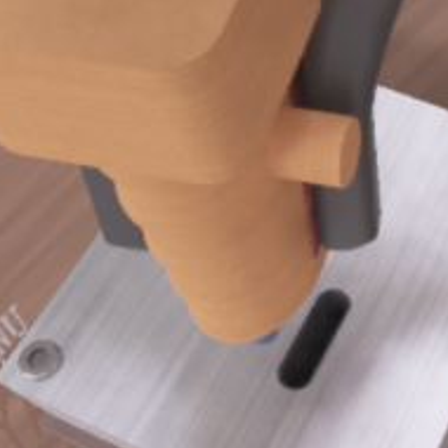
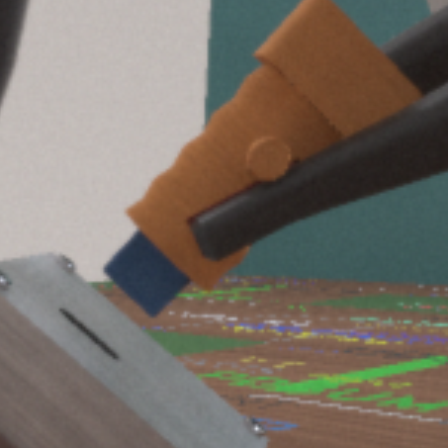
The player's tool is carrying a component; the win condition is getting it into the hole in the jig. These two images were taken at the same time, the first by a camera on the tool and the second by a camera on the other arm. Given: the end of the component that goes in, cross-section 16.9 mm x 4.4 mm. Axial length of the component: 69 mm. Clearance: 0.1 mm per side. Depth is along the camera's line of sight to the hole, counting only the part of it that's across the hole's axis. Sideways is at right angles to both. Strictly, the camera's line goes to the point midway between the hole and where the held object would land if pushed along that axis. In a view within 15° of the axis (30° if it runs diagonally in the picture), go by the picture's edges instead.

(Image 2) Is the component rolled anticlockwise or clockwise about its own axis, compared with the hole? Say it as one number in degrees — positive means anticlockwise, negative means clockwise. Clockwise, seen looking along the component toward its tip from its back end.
12

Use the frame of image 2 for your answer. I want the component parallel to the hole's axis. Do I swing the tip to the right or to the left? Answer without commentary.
Right

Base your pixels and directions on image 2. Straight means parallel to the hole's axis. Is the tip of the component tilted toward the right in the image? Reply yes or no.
no

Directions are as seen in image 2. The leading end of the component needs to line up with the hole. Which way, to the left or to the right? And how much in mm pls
1.0 mm left

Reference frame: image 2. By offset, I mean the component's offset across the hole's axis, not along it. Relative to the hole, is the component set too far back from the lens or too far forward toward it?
Too far back from the lens, 4.7 mm.

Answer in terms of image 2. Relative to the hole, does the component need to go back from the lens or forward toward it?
Forward toward the lens, 4.7 mm.

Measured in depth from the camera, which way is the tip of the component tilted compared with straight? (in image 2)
Toward the camera

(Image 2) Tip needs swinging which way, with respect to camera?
Away from the camera.

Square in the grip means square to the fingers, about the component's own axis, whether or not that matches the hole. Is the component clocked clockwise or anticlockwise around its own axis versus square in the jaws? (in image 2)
Clockwise
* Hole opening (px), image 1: (314, 337)
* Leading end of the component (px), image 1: (276, 297)
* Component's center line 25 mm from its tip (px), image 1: (238, 207)
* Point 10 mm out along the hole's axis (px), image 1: (304, 315)
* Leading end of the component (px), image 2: (127, 293)
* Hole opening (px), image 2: (89, 334)
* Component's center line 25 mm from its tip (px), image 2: (207, 210)
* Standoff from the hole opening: 11.8 mm
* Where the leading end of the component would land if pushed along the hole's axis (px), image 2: (95, 333)
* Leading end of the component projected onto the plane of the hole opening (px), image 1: (290, 324)
